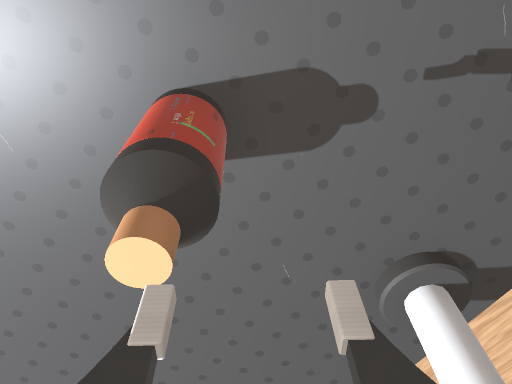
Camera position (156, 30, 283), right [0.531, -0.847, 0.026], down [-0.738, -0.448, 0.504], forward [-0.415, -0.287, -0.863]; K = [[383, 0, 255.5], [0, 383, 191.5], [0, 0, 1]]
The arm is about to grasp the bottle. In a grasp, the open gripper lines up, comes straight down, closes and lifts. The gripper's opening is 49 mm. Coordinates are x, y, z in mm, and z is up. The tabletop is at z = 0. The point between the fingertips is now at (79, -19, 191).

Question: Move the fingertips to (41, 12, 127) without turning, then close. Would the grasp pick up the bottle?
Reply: Yes.

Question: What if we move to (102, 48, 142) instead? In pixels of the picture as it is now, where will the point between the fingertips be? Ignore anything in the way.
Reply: (124, 81)

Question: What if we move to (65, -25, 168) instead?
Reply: (245, 275)

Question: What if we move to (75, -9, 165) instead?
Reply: (222, 237)

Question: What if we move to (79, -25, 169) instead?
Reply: (261, 253)
